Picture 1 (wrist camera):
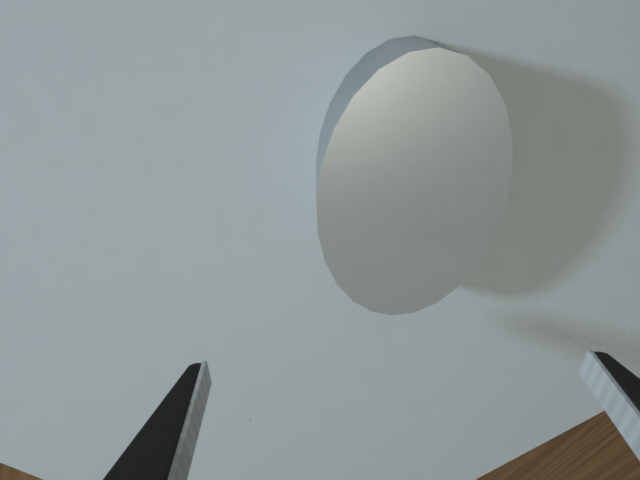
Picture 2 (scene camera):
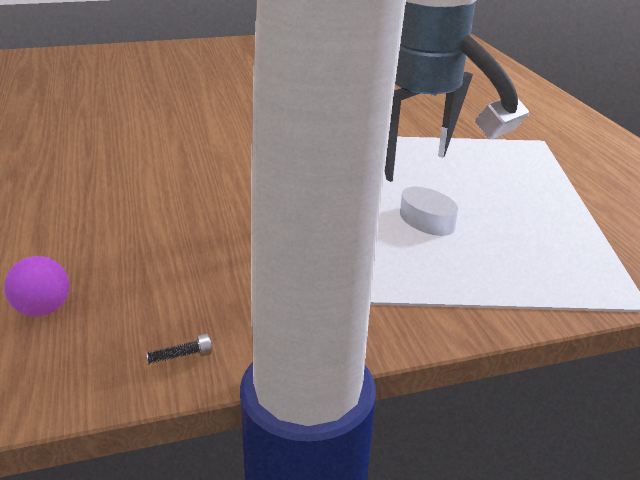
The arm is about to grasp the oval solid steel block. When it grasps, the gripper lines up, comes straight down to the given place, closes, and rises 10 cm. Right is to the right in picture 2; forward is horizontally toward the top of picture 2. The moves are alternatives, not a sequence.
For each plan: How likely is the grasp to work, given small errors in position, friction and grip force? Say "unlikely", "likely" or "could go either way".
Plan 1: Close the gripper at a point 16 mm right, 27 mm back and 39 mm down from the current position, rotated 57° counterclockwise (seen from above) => could go either way
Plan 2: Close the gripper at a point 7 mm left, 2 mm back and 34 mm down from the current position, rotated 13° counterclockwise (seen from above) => unlikely
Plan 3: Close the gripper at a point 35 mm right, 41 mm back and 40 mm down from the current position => unlikely
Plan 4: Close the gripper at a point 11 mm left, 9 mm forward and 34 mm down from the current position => unlikely
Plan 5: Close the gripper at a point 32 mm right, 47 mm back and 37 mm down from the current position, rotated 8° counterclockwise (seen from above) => unlikely
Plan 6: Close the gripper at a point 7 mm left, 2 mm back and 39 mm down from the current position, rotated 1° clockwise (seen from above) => unlikely
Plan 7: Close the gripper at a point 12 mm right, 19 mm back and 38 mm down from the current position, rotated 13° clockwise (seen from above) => likely
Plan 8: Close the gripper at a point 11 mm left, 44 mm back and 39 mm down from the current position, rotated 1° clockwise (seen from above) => unlikely
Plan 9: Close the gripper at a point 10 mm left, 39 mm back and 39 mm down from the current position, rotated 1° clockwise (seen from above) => unlikely
